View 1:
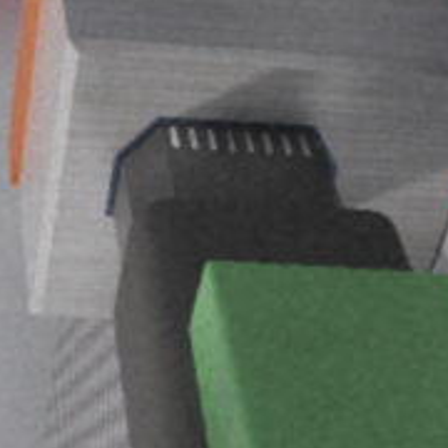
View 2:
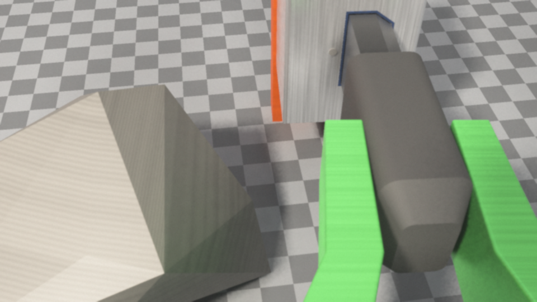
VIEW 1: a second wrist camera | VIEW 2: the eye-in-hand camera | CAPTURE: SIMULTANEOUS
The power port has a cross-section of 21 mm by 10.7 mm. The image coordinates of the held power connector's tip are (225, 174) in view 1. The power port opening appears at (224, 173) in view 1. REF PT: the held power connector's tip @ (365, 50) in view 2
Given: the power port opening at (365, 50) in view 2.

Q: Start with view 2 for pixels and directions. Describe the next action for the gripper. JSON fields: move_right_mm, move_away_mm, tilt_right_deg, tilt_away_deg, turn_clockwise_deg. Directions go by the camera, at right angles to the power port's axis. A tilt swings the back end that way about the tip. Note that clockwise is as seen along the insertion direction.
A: {"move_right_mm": 0.0, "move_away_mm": 0.0, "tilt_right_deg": 0, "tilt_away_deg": 0, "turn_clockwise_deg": 0}
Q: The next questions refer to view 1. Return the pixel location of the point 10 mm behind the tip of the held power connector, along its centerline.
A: (240, 234)
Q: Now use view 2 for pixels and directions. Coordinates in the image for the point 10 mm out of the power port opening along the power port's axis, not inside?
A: (373, 75)
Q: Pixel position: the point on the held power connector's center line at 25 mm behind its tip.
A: (386, 120)
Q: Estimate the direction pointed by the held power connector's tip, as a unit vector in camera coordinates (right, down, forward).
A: [-0.06, -0.72, 0.69]
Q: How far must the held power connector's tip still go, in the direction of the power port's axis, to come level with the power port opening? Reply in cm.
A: 0.0 cm
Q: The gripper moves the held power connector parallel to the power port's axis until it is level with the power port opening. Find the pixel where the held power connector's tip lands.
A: (365, 50)
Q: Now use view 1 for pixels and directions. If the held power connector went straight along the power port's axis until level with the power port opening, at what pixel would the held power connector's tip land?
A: (224, 173)
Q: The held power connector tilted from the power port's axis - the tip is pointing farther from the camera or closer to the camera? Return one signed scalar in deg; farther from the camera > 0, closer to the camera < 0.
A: 0
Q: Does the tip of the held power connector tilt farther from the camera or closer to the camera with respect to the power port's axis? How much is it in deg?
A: 0°
